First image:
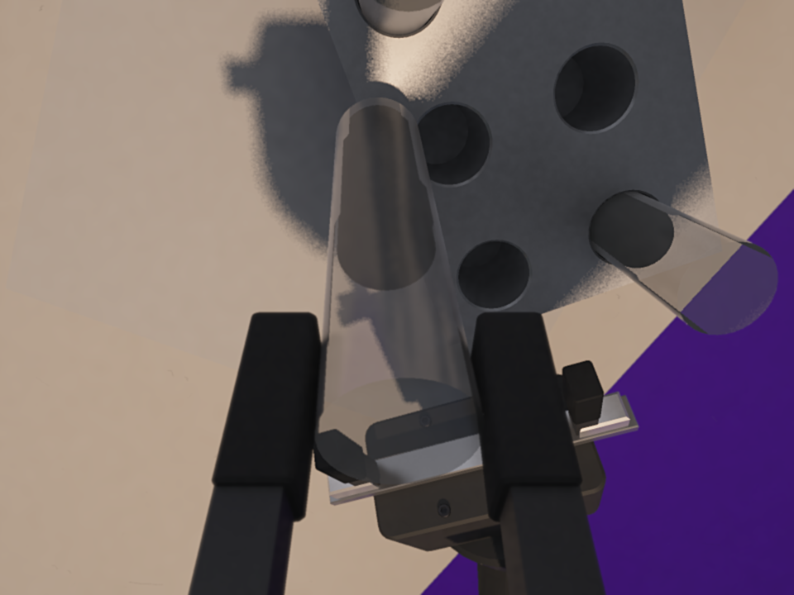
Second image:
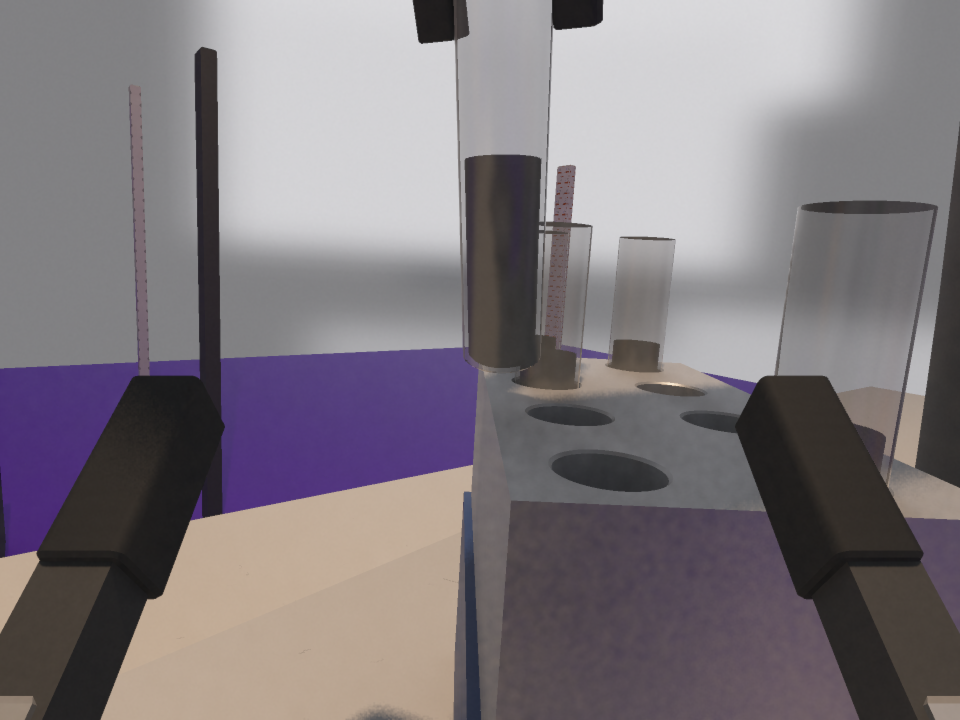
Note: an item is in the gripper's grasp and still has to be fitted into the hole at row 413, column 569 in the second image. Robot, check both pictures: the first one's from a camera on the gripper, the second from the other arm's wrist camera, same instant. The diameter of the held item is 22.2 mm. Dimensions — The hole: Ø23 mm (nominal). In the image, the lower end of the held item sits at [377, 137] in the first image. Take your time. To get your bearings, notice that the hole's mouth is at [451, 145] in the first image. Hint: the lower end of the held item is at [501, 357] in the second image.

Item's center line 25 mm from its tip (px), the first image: [381, 181]
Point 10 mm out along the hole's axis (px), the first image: [455, 149]
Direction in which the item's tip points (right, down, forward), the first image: [-0.06, -0.63, 0.78]
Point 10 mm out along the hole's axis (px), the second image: [572, 377]
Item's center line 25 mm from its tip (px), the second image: [502, 273]
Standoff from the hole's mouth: 12.9 mm
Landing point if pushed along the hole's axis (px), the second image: [498, 401]
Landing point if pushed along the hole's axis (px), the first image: [377, 133]
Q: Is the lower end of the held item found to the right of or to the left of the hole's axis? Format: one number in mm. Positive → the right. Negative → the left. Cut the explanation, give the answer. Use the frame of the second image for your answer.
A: -20.0
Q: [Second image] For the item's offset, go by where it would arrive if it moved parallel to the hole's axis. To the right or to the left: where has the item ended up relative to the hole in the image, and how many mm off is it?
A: To the left, 20.0 mm
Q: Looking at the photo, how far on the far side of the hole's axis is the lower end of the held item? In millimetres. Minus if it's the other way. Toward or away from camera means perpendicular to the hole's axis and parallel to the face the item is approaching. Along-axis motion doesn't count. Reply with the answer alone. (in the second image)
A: +8.2
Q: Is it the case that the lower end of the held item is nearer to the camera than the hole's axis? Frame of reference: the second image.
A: No
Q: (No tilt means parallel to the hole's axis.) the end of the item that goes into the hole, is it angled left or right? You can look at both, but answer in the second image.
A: right
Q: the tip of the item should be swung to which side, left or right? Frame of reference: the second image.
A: left
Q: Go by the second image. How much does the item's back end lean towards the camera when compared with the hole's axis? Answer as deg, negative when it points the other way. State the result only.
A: +17.2
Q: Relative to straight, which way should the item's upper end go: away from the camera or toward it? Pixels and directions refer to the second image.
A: Its upper end should go away from the camera.
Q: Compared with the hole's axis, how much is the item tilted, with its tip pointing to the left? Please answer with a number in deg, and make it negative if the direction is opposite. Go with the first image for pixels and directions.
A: +1.7
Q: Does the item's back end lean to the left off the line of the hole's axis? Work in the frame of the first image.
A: No
